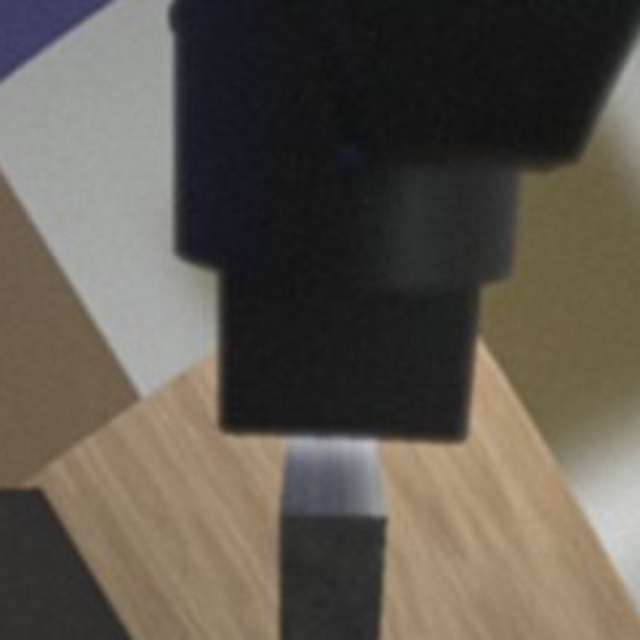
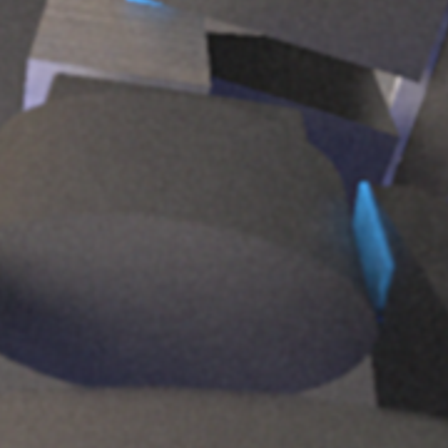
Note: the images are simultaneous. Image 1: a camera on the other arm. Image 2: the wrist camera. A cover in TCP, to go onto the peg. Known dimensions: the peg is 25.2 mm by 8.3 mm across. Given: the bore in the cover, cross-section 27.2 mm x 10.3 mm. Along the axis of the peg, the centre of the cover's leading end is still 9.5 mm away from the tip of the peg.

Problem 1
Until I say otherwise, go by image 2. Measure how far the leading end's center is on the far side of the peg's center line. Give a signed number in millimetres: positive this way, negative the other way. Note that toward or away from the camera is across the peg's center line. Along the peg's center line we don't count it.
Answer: 0.6

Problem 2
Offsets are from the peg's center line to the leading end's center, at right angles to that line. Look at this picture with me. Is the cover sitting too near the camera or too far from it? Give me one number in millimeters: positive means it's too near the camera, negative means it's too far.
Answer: -0.6 mm
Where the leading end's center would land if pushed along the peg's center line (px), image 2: (170, 105)
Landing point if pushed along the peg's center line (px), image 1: (334, 489)
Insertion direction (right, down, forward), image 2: [0.06, -0.53, 0.85]

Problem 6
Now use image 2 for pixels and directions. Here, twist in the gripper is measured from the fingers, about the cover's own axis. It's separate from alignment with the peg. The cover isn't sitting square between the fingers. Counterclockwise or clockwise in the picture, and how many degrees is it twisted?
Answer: Clockwise, 8.2°

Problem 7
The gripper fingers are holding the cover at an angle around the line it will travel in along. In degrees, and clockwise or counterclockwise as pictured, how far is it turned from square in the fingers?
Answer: 8.2 degrees, clockwise

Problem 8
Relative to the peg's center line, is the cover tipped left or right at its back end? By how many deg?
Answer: Left, 1.8 degrees

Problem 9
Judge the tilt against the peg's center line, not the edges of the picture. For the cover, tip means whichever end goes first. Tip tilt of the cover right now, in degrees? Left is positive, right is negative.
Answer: -1.8°
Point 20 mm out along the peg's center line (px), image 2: (106, 179)
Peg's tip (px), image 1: (331, 455)
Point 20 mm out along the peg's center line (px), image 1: (334, 227)
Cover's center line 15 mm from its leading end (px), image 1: (343, 179)
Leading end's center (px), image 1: (336, 375)
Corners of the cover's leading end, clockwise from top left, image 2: (53, 69), (303, 109), (277, 206), (42, 171)
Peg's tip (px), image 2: (115, 97)
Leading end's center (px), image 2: (169, 141)

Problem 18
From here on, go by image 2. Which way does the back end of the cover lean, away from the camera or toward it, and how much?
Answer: Toward the camera, 1.8 degrees.

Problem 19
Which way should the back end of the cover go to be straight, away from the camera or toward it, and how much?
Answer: Away from the camera, 1.8 degrees.
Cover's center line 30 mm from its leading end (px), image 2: (160, 290)
